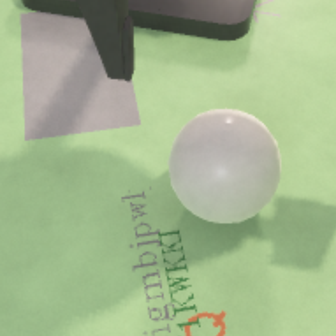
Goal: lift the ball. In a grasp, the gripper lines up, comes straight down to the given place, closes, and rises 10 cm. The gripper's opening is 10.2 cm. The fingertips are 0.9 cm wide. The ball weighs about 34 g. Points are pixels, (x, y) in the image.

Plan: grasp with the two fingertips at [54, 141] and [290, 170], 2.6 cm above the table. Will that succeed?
Yes.
